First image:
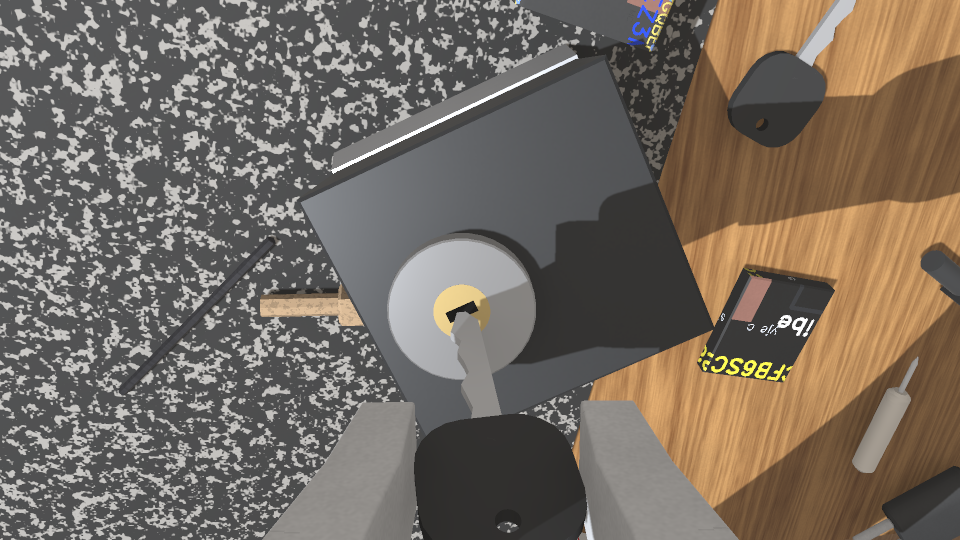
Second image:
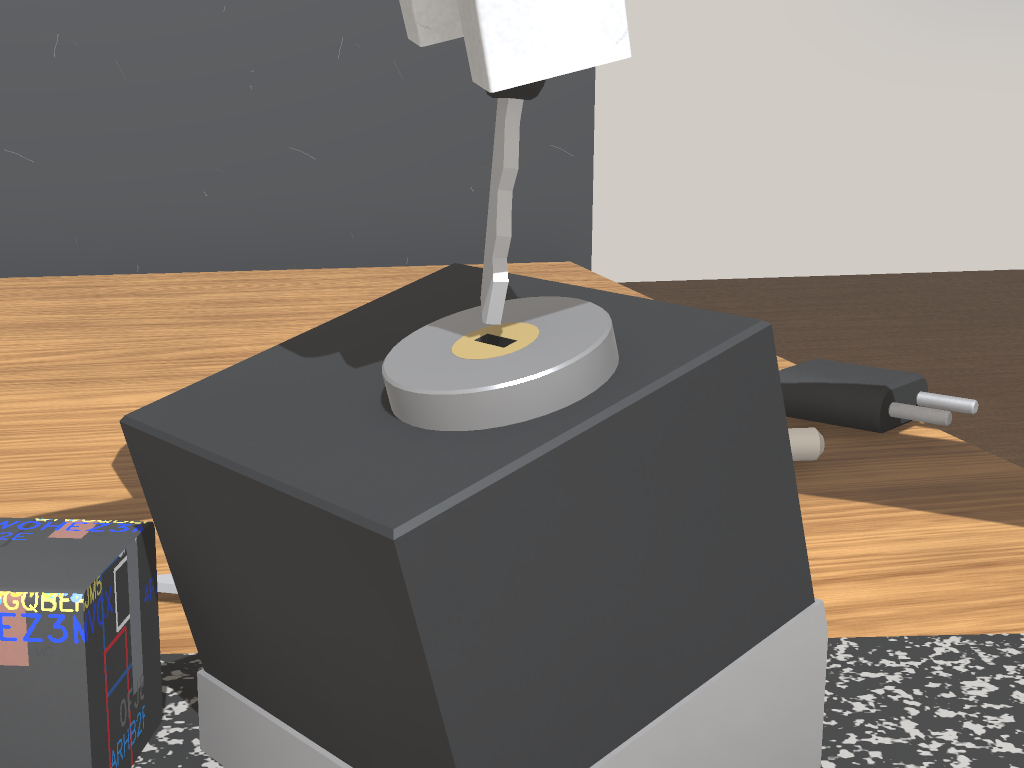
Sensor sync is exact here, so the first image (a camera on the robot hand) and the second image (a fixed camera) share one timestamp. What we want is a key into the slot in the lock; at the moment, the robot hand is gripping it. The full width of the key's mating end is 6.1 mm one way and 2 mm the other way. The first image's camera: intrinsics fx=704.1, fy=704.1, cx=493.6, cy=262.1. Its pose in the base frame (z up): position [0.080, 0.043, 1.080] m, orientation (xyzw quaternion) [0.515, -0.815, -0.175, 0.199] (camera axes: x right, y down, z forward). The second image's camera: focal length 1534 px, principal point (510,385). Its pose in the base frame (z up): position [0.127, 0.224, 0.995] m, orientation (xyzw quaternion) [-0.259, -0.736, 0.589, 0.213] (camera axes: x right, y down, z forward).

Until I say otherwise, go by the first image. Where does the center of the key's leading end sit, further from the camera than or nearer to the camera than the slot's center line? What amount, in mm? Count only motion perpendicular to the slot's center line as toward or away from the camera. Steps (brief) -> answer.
The first image: tip at (461,315), slot at (461,311)
The second image: tip at (491,323), slot at (495,340)
Let g be the gap along the axis, d the offset away from the first image's camera, and s the offset to the right in the first image
s ≈ -0.1 mm
In the first image it looks 0.8 mm out along the axis: 0.32 g + 0.95 d = 0.8
In the second image it looks 2.4 mm out along the axis: 0.94 g + 0.04 d + 0.35 s = 2.4
Solving: g = 2.6 mm, d = 0.0 mm
Answer: 0.0 mm
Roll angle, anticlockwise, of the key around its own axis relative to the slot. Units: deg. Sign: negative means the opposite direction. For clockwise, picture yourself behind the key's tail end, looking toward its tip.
-24
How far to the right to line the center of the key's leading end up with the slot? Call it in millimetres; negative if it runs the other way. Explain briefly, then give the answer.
Tip at (461,315), slot at (461,311)
Gap along the axis ≈ 2.6 mm
Pushed straight in, it lands at (461,311)
Its miss has a component of 0.3 px to the left
Scale that way ≈ 4.72 px/mm
Offset = 0.3 / 4.72 = 0.1 mm
Answer: 0.1
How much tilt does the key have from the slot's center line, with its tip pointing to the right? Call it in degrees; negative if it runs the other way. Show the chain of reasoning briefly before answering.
Tip at (461,315)
50 mm back along its center line: (506,523)
If it were straight, that would be at (455,433)
The difference has a component of 56.8 px to the right
At about 6.86 px/mm, that's 56.8 / 6.86 = 8.3 mm
Its tail end leans asin(8.3 / 50) = 10° that way, so its tip points to the left
Answer: -10
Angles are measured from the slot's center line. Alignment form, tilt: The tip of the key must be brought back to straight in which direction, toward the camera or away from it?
The tip must be brought back 20° away from the camera.
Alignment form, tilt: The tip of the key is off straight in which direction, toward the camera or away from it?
The tip is off straight by 20° toward the camera.
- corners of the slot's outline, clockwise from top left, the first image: (445,312), (473,300), (478,310), (450,323)
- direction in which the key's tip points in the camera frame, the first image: [-0.18, -0.57, 0.81]
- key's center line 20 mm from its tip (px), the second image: (504,173)
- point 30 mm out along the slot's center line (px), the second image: (445,126)
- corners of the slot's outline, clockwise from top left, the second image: (473,340), (487,333), (518,340), (503,348)
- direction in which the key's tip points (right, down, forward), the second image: [-0.09, 0.98, 0.16]
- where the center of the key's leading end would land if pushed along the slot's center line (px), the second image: (495,340)
